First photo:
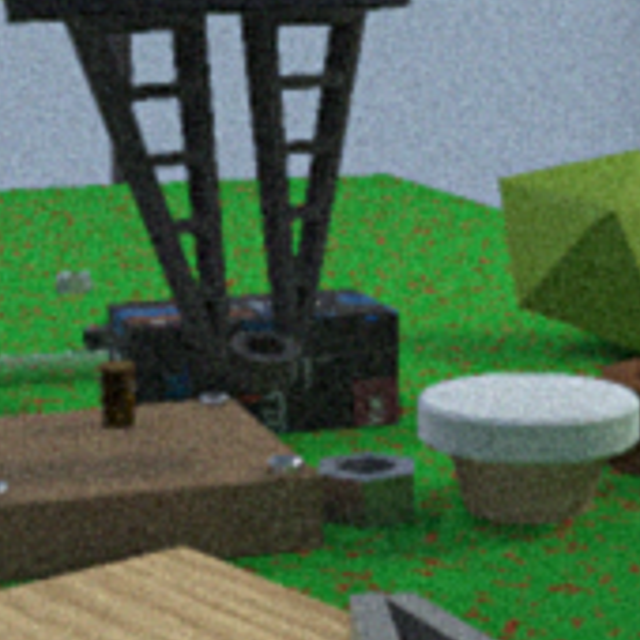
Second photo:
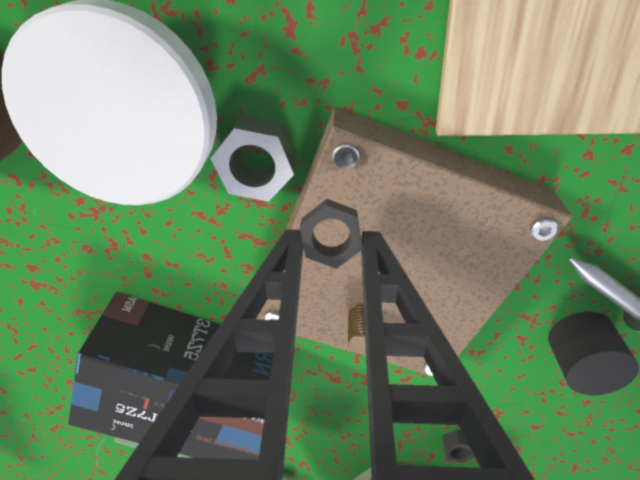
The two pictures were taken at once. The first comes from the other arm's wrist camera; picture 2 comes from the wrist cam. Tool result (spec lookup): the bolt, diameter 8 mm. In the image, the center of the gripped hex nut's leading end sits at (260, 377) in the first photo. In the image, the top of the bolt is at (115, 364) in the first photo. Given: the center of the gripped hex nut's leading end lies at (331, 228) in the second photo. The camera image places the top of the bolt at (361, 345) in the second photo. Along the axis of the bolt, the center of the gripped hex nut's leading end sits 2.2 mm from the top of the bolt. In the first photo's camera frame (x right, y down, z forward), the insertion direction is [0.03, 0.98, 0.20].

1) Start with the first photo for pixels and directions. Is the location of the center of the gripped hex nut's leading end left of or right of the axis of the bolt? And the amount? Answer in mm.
right, 29.3 mm
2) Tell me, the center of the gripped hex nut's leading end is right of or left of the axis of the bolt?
right
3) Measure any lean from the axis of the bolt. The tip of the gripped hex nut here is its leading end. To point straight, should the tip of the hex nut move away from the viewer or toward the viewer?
toward
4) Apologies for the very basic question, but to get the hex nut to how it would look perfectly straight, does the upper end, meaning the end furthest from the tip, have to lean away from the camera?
Yes
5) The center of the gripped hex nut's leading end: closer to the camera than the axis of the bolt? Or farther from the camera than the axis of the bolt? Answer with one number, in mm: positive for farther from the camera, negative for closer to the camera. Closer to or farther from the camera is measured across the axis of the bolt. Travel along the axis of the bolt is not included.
-30.0
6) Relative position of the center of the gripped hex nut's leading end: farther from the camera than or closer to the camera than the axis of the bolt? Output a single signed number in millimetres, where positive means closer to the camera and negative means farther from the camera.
30.0
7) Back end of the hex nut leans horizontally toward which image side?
Right
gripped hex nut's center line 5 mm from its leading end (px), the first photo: (263, 354)
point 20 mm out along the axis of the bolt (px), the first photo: (111, 271)
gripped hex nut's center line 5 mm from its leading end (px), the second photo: (331, 235)
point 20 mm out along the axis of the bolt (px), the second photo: (362, 405)
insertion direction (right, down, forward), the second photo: [0.06, -0.57, 0.82]
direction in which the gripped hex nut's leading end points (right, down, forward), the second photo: [0.03, -0.31, 0.95]
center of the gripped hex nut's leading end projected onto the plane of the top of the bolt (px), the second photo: (331, 223)
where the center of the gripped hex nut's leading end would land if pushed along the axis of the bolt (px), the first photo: (260, 388)
